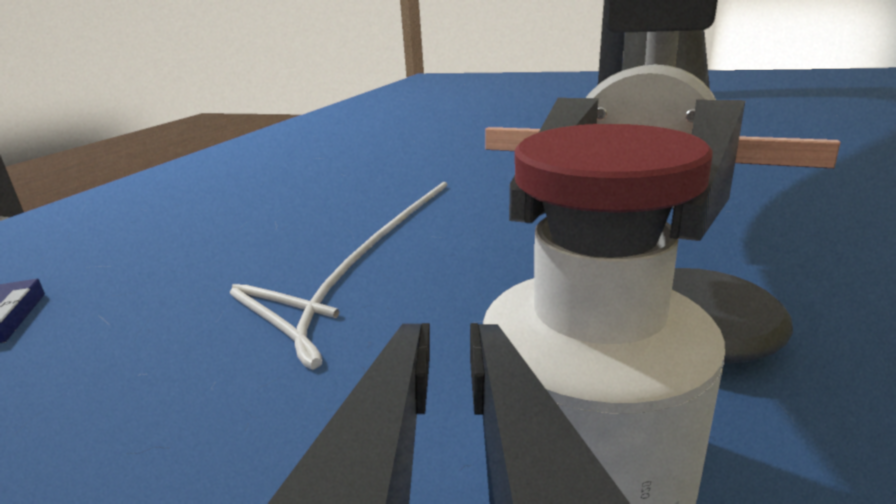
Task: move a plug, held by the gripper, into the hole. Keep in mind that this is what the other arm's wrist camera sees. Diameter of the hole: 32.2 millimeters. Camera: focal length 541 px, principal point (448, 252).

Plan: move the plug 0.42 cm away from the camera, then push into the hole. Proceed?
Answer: Yes. It's already straight, so go ahead.
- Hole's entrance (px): (604, 229)
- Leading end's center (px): (603, 234)
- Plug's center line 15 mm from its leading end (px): (607, 177)
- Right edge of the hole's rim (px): (671, 233)
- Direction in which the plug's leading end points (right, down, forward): [0.06, 0.90, 0.43]
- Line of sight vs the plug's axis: 66°

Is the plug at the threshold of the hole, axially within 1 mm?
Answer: Yes
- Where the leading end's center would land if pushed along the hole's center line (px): (603, 236)
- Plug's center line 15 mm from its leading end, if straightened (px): (607, 177)
